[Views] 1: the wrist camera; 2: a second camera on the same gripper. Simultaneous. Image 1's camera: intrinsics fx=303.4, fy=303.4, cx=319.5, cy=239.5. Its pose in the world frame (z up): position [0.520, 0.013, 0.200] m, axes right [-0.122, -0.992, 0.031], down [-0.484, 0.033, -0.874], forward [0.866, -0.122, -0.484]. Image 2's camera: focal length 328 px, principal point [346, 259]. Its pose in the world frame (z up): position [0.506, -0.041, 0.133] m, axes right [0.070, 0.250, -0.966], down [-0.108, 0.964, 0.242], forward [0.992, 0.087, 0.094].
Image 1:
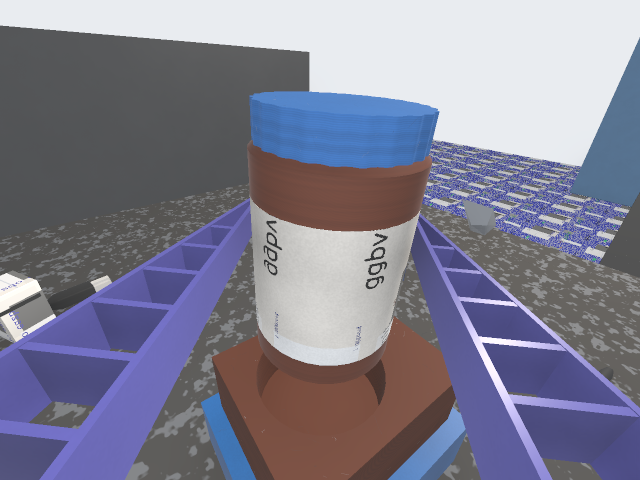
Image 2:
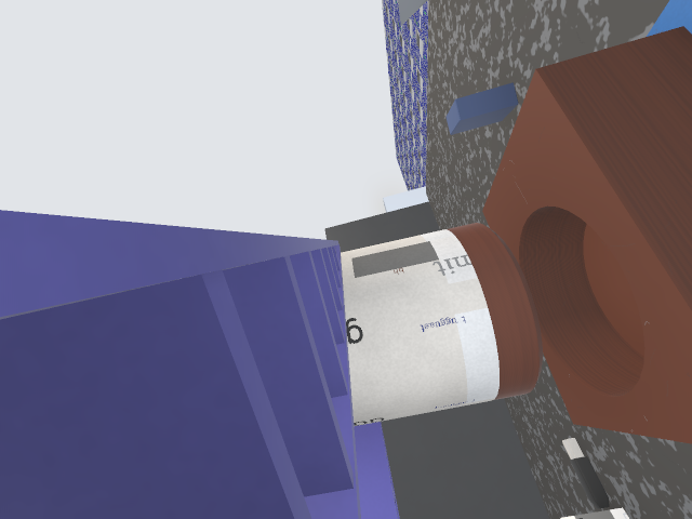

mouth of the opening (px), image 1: [321, 368]
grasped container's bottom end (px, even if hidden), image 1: [322, 328]
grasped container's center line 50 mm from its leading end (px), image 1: [331, 234]
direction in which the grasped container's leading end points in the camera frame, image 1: [-0.06, 0.86, 0.50]
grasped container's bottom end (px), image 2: [497, 303]
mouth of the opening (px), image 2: [565, 297]
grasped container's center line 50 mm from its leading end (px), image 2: [357, 332]
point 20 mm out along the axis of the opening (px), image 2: [502, 311]
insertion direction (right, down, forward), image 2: [0.97, -0.24, -0.09]
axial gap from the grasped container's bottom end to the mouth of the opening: 18.8 mm
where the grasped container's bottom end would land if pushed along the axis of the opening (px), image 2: [553, 291]
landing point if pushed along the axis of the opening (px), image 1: [320, 357]

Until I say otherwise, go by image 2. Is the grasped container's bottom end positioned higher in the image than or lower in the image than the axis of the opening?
higher

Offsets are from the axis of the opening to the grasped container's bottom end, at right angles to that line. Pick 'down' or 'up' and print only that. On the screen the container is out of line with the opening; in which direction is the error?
up

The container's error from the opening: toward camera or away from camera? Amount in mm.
Away from camera, 6.1 mm.

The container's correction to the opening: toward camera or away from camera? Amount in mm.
Toward camera, 6.1 mm.

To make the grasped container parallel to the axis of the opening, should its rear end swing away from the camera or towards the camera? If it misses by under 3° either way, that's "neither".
neither

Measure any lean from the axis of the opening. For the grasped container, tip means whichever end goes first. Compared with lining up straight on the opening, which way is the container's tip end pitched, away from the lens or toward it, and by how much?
Away from the lens, 2°

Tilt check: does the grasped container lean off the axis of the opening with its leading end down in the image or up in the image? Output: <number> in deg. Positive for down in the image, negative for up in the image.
1

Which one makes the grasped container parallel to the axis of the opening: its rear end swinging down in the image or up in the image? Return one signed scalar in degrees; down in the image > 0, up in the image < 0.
1
